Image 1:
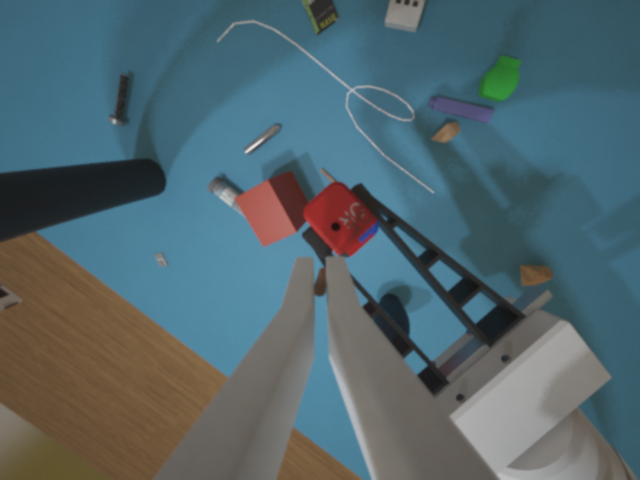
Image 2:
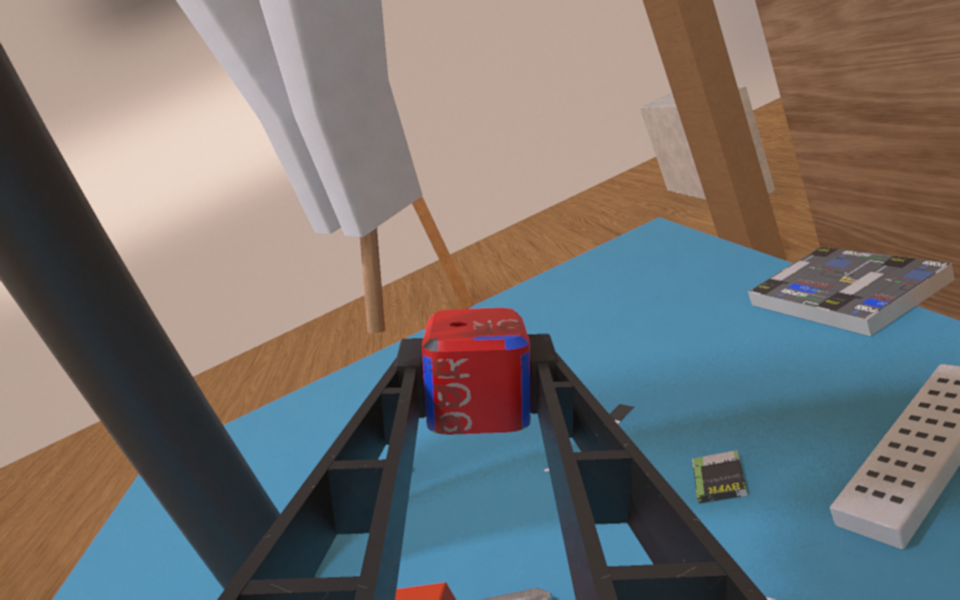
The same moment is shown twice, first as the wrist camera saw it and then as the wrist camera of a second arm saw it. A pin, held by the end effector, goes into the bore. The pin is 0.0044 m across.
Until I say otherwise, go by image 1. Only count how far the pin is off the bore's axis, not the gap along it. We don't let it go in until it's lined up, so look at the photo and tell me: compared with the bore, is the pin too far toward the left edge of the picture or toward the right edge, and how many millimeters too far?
Toward the left edge, 6.6 mm
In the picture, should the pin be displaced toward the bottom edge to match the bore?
No
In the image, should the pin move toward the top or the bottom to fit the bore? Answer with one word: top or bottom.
top
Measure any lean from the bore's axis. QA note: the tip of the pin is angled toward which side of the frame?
Right
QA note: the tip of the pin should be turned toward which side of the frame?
Left
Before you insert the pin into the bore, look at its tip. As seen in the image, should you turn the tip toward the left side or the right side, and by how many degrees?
The left side, 2 degrees
